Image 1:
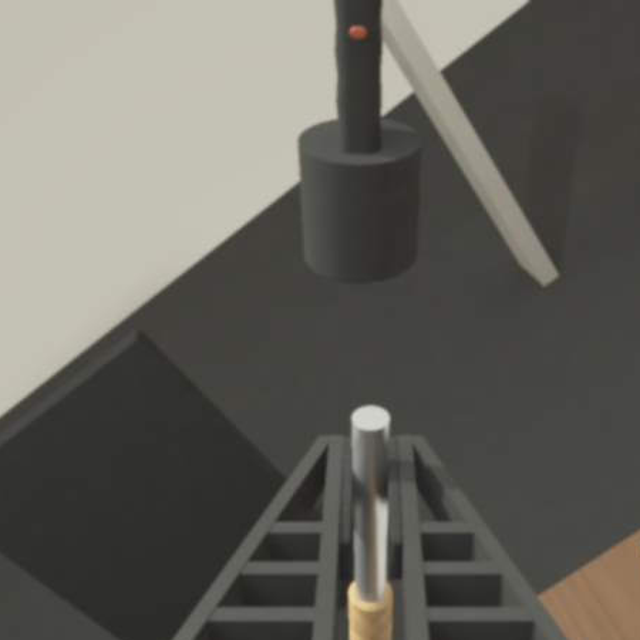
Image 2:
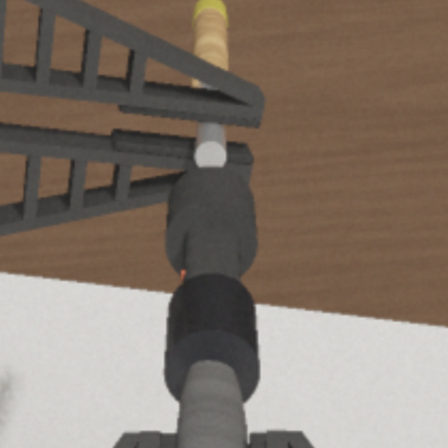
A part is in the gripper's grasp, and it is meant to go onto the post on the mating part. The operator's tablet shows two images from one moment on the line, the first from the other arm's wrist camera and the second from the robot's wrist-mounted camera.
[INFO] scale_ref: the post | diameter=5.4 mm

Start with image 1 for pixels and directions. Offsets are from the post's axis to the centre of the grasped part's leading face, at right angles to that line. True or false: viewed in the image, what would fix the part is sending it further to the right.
True

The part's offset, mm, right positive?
-1 mm
